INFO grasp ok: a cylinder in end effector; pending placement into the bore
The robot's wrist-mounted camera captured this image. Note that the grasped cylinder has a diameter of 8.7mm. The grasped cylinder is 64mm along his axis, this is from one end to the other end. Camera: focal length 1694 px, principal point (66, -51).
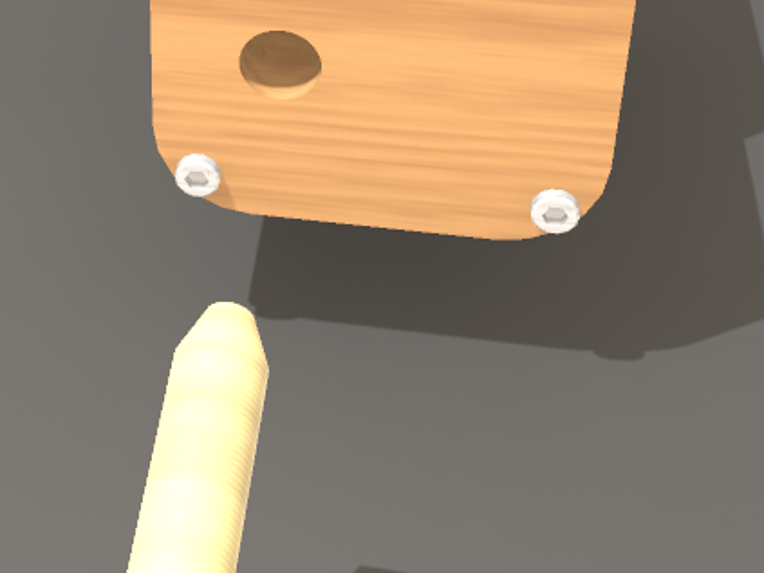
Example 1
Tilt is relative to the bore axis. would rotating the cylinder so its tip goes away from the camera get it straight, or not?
yes
